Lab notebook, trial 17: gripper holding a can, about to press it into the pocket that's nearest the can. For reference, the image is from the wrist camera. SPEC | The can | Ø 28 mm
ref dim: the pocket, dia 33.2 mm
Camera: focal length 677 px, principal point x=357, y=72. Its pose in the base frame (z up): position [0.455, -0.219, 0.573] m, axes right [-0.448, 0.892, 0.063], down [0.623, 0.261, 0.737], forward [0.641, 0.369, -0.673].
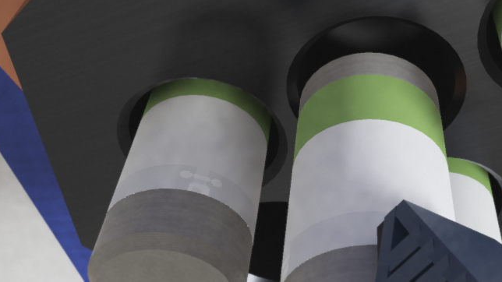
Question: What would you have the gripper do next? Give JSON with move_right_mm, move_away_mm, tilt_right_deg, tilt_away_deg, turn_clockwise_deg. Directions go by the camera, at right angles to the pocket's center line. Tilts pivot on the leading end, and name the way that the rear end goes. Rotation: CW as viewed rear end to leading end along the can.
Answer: {"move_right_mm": 1.5, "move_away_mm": -0.7, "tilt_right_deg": 0, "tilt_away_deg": 0, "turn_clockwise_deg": 0}
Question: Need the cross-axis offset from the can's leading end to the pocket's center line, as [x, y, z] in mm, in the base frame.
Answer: [-1.3, 1.0, 0.0]
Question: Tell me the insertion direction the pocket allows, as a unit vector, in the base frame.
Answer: [0.11, 0.13, -0.99]
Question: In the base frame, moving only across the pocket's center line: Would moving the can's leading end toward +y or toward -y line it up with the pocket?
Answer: +y
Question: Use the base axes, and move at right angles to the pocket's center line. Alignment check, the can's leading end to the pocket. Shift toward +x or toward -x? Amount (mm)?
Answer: -x, 1.3 mm
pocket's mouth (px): x=376, y=91
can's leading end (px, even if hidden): x=369, y=101
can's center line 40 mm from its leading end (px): x=371, y=267
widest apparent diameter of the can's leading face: 117 px
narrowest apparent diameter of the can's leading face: 88 px
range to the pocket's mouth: 14.0 cm
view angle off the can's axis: 41°
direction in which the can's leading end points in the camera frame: [0.00, -0.62, 0.78]
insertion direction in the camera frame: [0.00, -0.62, 0.78]
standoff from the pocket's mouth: 2.4 mm
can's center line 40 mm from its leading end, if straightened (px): x=372, y=267
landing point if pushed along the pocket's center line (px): x=368, y=93
